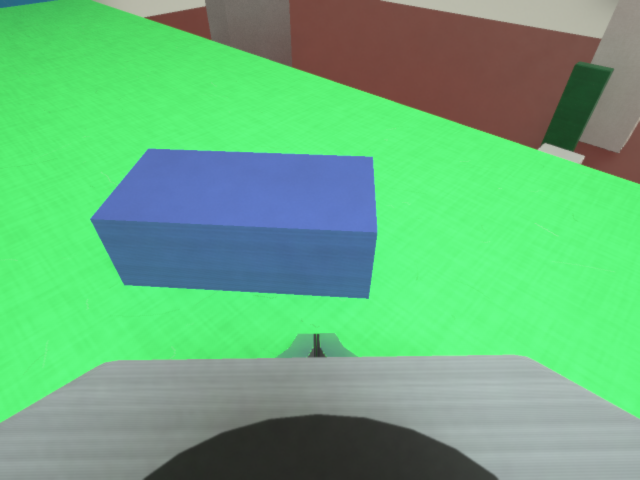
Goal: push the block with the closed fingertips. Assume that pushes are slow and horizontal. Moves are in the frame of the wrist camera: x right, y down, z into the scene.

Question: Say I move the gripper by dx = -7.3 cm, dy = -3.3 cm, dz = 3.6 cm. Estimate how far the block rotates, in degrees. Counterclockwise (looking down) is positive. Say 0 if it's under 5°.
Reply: -10

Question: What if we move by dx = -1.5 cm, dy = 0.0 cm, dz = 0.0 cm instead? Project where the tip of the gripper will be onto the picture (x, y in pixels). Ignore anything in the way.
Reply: [279, 348]

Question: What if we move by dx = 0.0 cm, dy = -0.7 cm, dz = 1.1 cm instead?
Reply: [316, 324]

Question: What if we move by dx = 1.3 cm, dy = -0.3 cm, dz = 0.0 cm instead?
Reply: [348, 341]
